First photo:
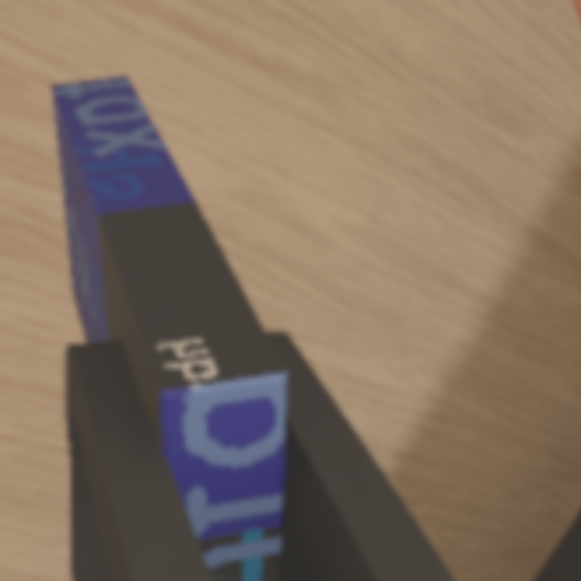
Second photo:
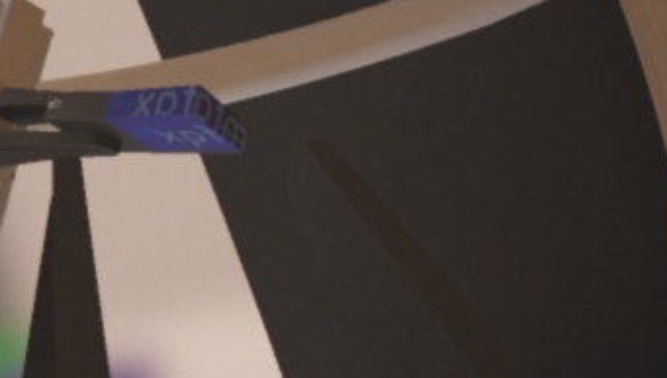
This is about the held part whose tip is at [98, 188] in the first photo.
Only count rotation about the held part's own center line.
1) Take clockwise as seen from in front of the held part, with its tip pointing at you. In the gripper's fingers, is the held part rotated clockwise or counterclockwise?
clockwise
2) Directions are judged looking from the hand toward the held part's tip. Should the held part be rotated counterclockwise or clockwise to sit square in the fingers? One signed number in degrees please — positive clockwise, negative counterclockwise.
5
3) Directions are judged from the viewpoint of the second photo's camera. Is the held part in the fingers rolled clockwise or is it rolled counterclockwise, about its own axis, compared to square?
clockwise
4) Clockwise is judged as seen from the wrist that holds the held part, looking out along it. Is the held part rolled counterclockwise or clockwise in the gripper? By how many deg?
counterclockwise, 5°
